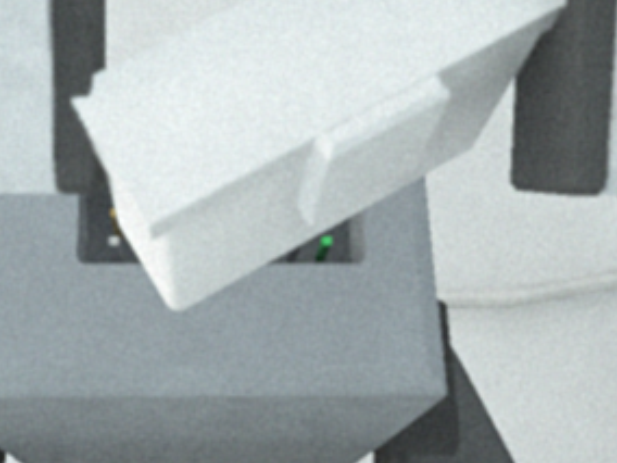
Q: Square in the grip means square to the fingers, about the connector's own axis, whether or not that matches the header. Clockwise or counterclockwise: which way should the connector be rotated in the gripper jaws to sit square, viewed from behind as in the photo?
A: Clockwise
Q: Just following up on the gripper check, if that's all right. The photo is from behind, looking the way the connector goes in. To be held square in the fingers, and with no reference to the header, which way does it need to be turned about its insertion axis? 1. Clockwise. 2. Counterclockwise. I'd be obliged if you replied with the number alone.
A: 1
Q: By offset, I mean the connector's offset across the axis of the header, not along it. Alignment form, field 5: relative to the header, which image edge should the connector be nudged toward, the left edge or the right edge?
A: Left edge
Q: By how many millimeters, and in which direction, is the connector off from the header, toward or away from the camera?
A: 2.7 mm toward the camera
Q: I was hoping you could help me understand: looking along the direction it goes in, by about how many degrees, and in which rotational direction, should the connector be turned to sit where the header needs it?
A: 29.9° clockwise
